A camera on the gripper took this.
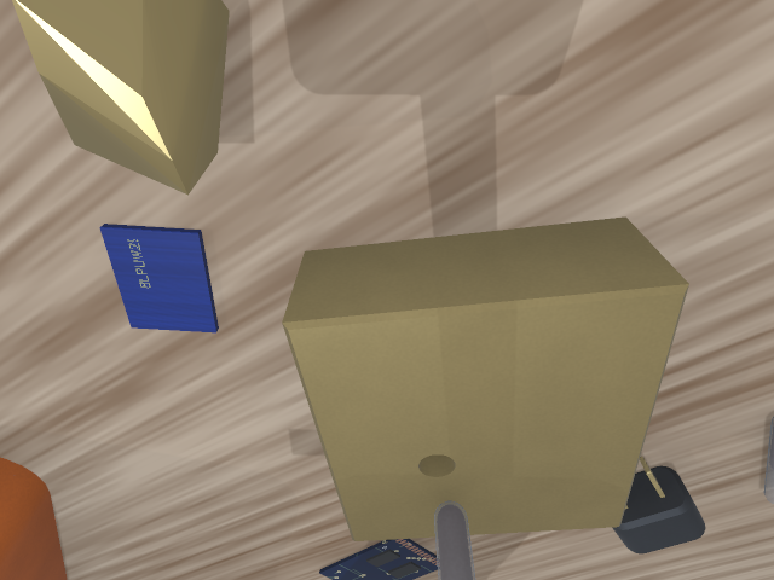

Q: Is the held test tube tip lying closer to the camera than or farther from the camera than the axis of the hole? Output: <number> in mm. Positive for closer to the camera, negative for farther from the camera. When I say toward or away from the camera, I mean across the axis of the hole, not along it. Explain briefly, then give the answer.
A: Tip at (449, 503), hole at (436, 466)
Gap along the axis ≈ 2.1 mm
Pushed straight in, it lands at (448, 496)
Its miss has a component of 31.0 px farther from the camera
Scale that way ≈ 2.23 px/mm
Offset = 31.0 / 2.23 = 13.9 mm
Answer: -13.9
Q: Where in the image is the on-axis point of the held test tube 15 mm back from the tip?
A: (455, 561)
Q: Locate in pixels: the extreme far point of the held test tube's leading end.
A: (449, 507)
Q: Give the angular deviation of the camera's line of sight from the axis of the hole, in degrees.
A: 55 deg
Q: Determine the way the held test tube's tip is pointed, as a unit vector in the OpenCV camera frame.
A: [0.01, -0.56, 0.83]
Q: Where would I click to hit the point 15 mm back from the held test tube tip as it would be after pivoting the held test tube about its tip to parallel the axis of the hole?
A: (455, 561)
